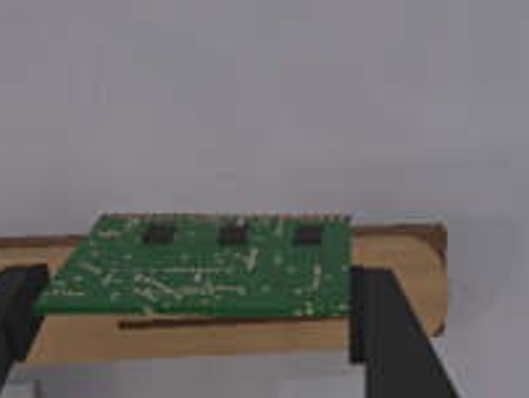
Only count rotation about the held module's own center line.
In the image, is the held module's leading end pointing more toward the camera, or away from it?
away
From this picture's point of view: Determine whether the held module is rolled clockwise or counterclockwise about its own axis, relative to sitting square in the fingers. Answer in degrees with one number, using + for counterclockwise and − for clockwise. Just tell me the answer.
0
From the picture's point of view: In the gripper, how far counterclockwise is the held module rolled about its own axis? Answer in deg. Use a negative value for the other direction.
0
